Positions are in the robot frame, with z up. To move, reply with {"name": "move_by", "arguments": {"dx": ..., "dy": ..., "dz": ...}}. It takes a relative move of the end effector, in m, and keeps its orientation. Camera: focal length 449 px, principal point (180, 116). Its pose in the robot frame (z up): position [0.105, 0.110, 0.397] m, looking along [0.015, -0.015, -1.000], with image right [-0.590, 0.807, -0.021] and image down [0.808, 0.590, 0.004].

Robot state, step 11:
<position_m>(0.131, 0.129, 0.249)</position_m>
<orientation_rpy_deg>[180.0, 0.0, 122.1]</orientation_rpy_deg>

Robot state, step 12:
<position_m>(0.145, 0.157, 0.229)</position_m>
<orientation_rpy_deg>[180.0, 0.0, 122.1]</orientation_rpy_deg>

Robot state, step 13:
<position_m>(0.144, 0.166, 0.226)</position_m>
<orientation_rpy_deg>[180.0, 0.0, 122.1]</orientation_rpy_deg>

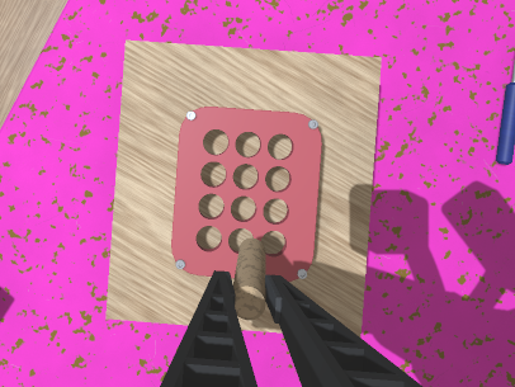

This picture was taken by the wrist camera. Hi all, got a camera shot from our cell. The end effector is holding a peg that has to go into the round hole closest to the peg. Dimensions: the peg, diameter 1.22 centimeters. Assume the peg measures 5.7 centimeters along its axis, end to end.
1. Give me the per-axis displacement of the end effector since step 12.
(-0.001, 0.009, -0.003)

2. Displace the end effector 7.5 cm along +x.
{"name": "move_by", "arguments": {"dx": 0.075, "dy": 0.000, "dz": 0.000}}
